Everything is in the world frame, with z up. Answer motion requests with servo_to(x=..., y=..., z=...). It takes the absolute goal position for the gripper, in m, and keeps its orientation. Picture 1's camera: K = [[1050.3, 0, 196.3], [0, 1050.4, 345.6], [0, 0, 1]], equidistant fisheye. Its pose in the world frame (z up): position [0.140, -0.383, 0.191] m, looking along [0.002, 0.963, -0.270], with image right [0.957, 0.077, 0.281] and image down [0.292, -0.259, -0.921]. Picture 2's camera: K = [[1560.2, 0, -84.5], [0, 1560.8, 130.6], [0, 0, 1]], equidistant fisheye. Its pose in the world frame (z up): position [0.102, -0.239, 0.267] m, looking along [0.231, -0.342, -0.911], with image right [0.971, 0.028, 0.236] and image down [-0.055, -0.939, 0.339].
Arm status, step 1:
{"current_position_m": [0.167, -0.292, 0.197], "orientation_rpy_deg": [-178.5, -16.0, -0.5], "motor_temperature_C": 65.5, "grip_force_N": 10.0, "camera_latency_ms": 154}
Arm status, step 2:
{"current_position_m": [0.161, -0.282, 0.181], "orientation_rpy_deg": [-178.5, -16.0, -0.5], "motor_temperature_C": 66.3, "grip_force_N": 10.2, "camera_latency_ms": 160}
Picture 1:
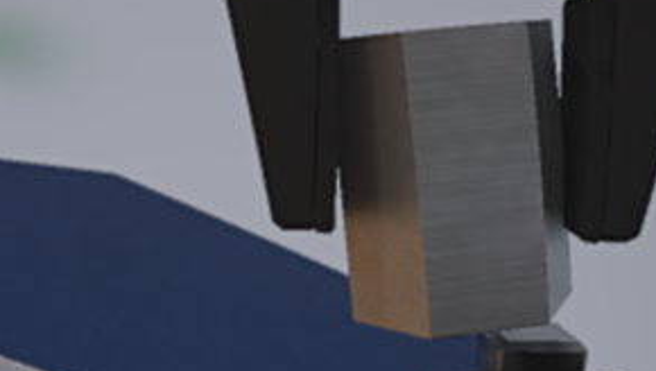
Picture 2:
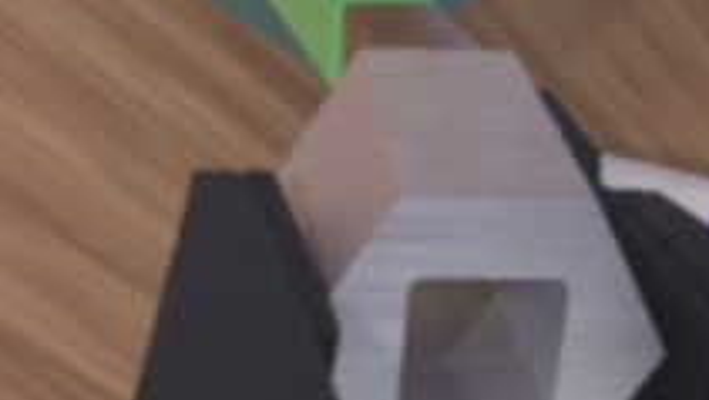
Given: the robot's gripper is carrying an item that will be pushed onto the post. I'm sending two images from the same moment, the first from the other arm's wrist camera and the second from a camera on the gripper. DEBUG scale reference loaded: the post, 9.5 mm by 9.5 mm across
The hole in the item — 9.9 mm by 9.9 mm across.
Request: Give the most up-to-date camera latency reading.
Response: 160 ms
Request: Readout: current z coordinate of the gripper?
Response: 0.181 m
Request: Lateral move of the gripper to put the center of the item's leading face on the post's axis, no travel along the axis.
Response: servo_to(x=0.168, y=-0.283, z=0.183)
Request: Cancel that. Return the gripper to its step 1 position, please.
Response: servo_to(x=0.167, y=-0.292, z=0.197)
